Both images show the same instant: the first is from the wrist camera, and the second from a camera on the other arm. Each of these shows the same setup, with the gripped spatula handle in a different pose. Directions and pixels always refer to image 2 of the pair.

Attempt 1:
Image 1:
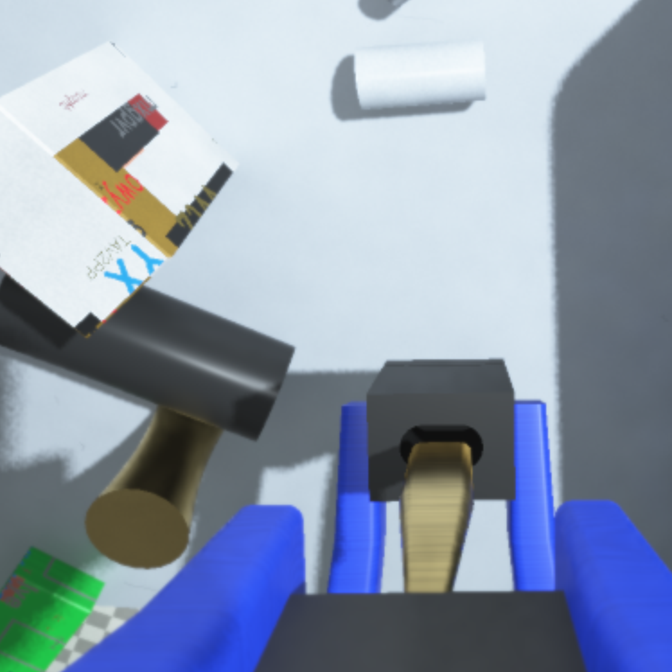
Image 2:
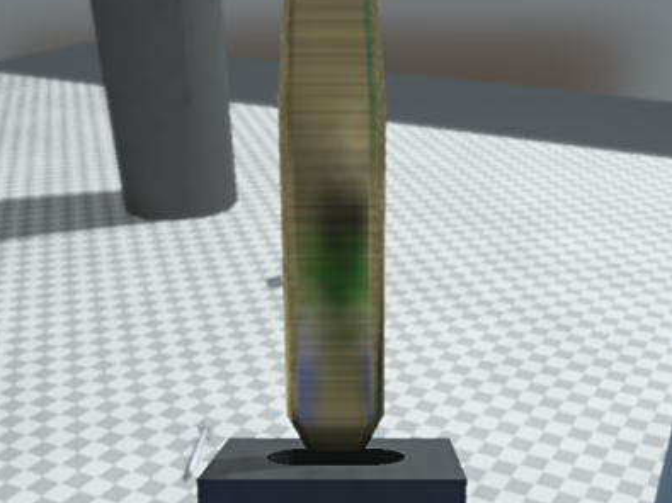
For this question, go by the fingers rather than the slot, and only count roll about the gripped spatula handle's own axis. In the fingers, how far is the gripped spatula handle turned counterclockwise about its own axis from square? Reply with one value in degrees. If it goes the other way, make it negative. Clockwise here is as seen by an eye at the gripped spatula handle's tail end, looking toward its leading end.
0.0
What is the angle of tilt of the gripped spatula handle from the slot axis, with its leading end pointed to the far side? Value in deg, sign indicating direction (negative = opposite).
0.0
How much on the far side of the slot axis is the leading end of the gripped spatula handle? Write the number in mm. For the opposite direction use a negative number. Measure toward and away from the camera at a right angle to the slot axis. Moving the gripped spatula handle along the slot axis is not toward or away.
0.0
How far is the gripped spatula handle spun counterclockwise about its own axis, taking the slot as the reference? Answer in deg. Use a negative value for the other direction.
0.0
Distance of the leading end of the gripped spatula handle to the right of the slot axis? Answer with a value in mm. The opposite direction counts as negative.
0.0
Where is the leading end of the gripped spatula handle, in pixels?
(335, 448)
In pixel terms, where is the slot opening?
(335, 456)
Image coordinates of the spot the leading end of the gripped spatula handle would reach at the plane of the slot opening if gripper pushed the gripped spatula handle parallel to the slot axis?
(335, 456)

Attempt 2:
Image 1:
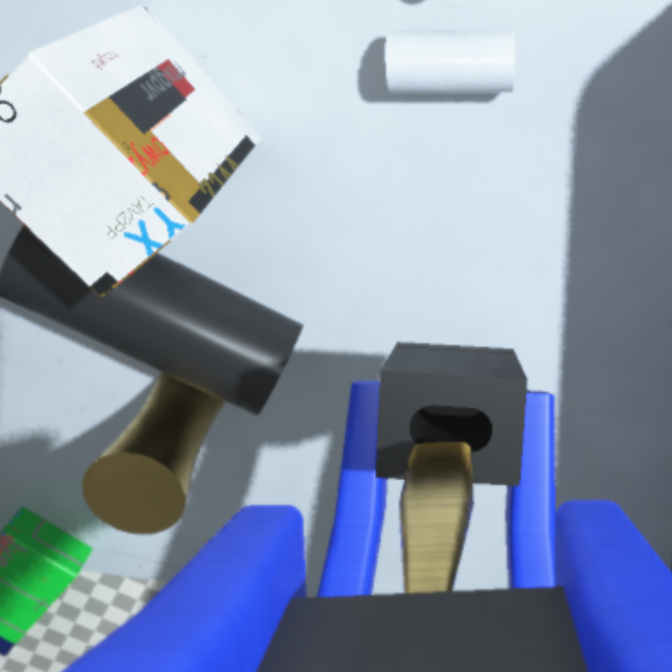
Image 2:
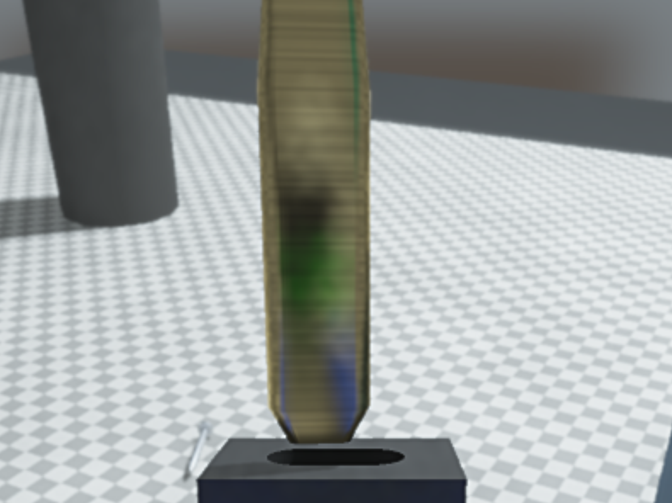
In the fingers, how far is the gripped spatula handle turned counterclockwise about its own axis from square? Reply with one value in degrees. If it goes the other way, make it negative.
1.8
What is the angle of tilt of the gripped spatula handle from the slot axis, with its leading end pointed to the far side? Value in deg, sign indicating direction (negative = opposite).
0.0
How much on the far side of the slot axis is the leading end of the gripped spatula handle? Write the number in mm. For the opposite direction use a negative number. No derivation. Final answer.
-3.3
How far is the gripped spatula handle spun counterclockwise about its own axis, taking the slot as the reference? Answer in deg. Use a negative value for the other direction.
6.0
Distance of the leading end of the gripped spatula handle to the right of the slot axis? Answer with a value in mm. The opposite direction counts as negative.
-1.8
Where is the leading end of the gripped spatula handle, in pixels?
(320, 441)
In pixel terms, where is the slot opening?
(335, 456)
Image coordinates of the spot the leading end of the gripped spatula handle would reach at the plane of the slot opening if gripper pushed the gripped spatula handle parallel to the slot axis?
(320, 463)

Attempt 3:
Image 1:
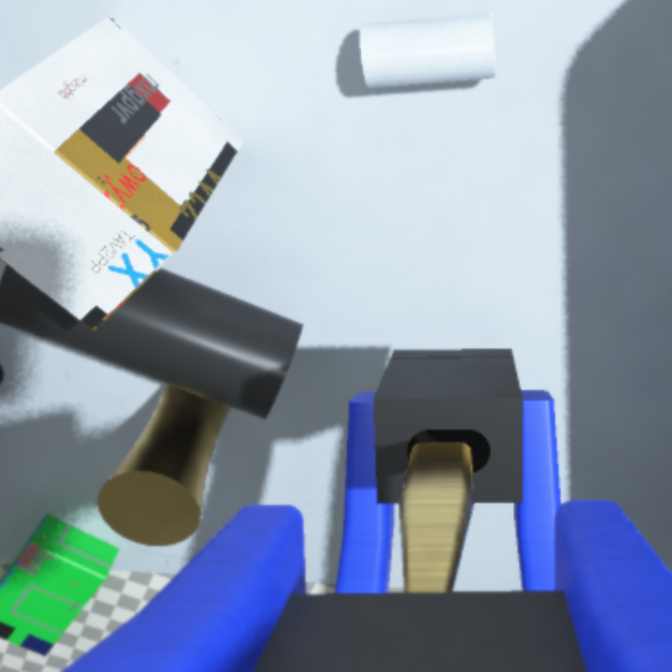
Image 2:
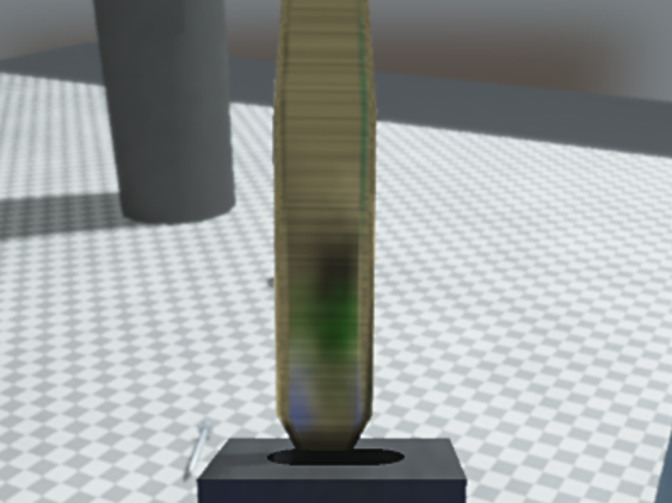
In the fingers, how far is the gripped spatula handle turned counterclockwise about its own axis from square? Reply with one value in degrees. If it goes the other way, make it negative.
0.0
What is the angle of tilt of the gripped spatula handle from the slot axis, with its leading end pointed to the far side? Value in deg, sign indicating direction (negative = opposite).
-4.1
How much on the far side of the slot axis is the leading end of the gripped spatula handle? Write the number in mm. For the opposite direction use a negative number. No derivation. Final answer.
0.9
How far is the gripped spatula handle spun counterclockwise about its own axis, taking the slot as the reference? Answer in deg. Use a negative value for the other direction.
0.0
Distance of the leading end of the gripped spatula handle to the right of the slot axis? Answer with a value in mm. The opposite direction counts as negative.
-1.3
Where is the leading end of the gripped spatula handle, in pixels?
(324, 448)
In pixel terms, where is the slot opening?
(335, 456)
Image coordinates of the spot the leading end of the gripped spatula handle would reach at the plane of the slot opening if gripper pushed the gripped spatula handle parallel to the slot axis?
(324, 454)

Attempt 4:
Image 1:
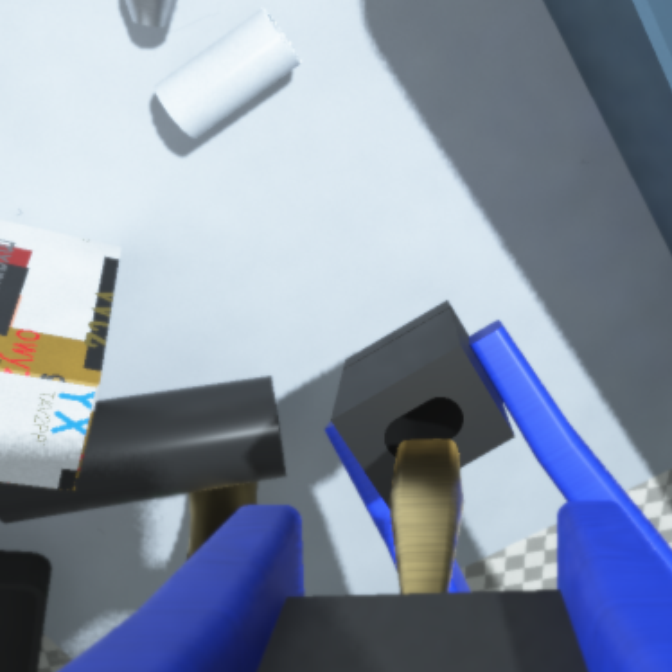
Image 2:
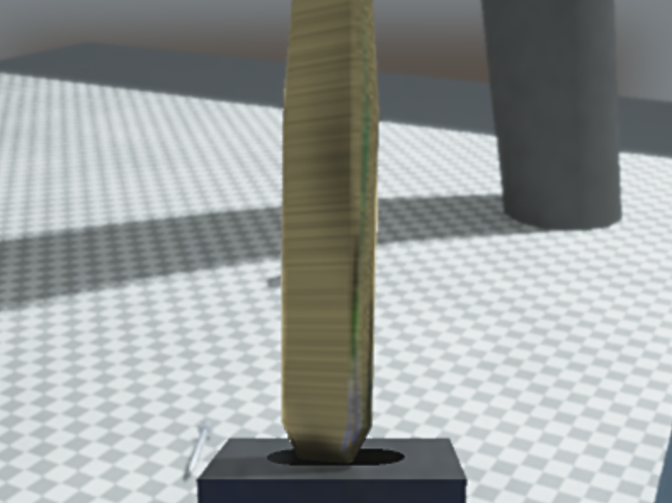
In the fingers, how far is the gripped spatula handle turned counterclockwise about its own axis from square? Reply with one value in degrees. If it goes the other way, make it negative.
0.1
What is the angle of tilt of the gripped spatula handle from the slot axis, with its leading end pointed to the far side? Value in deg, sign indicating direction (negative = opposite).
-5.9
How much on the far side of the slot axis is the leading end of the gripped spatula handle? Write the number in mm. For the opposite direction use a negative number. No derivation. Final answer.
-3.1
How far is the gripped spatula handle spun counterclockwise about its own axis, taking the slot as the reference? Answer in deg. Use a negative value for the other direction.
-29.6
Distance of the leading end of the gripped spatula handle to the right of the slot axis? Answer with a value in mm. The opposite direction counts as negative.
-1.2
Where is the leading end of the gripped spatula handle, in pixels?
(325, 459)
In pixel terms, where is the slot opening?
(335, 456)
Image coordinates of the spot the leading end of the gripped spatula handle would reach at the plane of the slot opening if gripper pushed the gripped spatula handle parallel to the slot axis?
(325, 462)

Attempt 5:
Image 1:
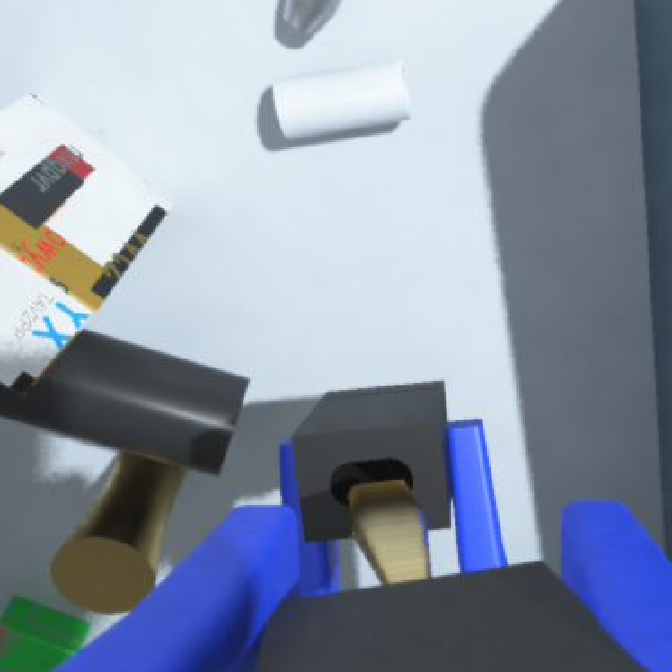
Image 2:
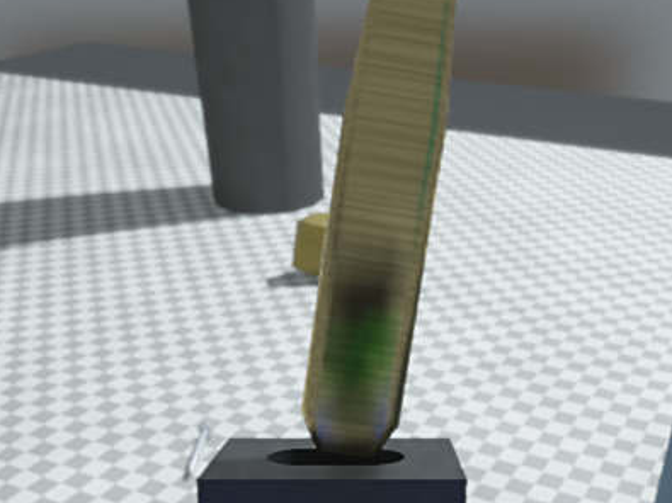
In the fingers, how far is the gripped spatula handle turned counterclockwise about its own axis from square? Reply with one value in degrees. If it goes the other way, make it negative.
5.9
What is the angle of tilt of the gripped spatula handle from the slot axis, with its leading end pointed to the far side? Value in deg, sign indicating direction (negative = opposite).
-6.5
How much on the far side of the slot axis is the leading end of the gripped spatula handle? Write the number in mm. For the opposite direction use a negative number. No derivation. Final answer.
-1.3
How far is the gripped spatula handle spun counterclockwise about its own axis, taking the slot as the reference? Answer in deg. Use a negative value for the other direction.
0.5
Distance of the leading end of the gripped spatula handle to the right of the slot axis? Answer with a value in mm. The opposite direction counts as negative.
1.0
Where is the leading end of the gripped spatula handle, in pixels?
(344, 452)
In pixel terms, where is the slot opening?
(335, 456)
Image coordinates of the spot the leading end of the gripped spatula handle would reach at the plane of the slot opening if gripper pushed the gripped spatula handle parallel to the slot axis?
(344, 459)
